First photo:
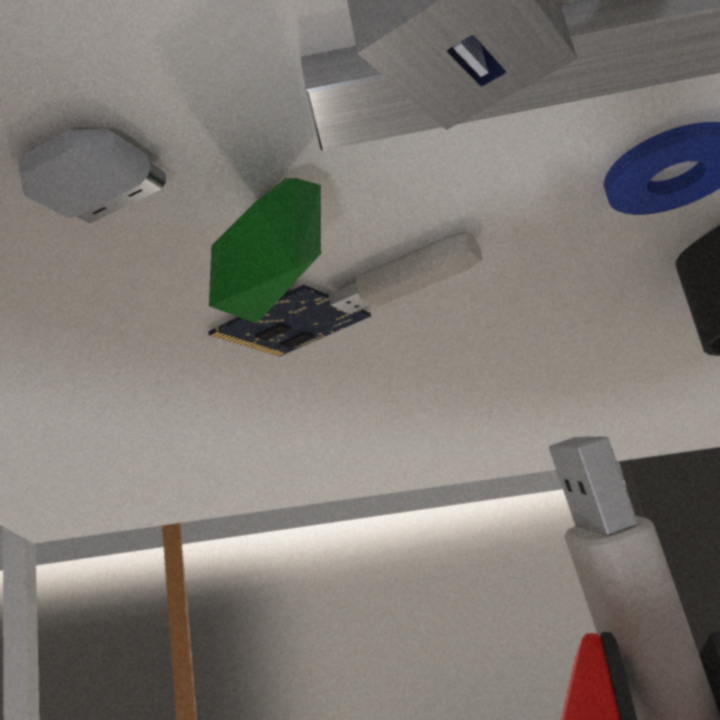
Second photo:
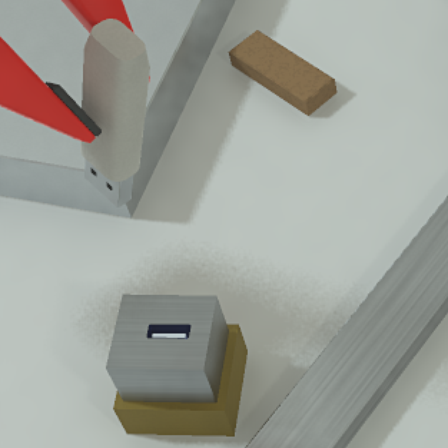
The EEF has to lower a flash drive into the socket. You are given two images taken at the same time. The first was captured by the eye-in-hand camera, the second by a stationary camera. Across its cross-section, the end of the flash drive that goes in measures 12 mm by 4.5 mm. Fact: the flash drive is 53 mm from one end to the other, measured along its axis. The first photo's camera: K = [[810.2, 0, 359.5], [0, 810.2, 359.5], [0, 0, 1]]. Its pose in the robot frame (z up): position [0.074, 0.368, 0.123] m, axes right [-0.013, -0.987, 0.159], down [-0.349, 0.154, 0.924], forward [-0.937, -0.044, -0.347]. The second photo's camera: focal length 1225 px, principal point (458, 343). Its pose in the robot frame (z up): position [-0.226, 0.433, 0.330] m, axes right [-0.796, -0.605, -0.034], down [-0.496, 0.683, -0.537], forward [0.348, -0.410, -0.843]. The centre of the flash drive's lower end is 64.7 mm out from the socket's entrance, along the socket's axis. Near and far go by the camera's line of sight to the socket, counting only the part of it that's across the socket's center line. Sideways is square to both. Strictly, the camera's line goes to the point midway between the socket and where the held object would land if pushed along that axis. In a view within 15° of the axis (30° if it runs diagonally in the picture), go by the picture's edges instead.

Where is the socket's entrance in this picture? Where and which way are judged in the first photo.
(477, 61)
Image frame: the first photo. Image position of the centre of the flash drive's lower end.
(576, 441)
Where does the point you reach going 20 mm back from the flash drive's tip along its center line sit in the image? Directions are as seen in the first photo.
(625, 583)
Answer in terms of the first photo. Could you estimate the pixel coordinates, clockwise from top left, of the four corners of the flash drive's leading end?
(547, 446), (576, 436), (608, 435), (576, 446)
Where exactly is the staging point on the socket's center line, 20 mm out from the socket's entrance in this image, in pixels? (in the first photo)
(504, 164)
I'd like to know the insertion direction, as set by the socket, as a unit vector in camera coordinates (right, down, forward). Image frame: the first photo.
[-0.16, -0.92, 0.35]
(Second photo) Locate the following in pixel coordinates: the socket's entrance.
(168, 331)
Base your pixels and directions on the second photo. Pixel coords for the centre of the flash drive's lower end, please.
(107, 188)
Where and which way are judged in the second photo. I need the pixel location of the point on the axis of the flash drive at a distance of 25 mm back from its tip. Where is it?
(112, 124)
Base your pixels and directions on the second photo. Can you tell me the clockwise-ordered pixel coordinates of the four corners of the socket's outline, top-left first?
(149, 323), (191, 324), (188, 339), (146, 338)
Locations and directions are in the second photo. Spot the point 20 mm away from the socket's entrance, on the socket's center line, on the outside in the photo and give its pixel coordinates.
(151, 292)
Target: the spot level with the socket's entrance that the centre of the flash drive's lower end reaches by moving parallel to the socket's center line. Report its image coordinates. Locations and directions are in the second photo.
(169, 331)
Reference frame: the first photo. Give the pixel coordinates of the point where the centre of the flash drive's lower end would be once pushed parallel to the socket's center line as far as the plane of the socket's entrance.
(476, 62)
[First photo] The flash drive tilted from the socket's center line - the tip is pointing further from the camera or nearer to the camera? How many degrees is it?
Nearer, 18°
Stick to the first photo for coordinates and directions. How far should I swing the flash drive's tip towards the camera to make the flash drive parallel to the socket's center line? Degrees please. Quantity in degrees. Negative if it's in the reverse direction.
-18
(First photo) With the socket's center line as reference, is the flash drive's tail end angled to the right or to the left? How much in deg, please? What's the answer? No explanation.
Right, 4°
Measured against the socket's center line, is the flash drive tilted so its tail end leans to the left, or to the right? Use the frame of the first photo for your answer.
Right
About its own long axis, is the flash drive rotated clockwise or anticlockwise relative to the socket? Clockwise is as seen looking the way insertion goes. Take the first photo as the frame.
Clockwise
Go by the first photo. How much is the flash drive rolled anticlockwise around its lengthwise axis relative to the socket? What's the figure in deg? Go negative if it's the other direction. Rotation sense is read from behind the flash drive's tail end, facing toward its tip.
-37
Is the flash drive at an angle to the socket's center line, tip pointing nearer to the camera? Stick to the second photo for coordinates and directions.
No
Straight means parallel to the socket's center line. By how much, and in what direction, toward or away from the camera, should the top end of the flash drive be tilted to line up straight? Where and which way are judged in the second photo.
10° away from the camera
